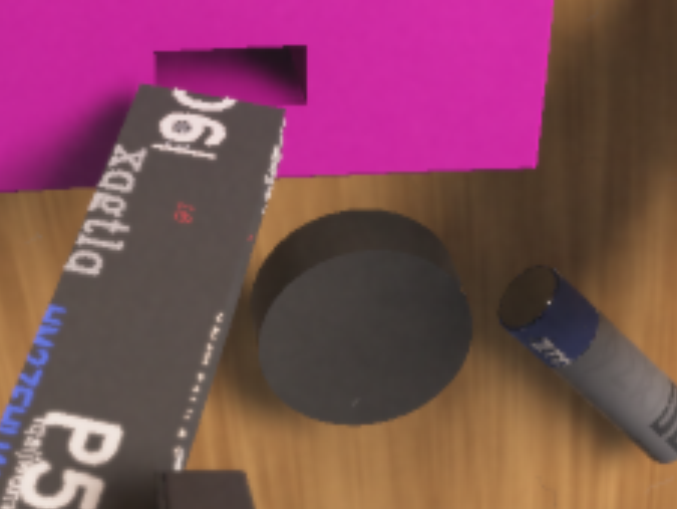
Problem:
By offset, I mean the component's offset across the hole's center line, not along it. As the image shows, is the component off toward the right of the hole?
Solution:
No
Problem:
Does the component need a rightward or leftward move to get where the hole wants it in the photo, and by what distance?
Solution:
Rightward, 3.2 mm
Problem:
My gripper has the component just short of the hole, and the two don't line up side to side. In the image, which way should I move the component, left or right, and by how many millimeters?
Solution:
Right, 3.2 mm
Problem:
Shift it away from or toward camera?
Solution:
Toward
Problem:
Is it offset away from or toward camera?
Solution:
Away
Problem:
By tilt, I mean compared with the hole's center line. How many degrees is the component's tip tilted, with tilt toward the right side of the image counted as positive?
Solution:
20°
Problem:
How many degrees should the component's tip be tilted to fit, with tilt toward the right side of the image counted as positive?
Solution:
-20°
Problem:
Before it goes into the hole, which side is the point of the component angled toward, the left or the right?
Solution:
It's angled toward the right.
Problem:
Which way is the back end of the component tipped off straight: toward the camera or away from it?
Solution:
The back end is tipped away from the camera.
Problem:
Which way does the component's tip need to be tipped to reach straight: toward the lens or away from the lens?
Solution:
Away from the lens, by 7°.
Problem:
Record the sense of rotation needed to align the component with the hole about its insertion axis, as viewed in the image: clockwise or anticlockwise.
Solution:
anticlockwise
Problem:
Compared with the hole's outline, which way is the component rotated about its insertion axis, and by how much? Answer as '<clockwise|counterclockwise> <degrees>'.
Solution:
clockwise 3
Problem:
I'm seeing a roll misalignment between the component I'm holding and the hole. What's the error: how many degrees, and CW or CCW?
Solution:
3° CW
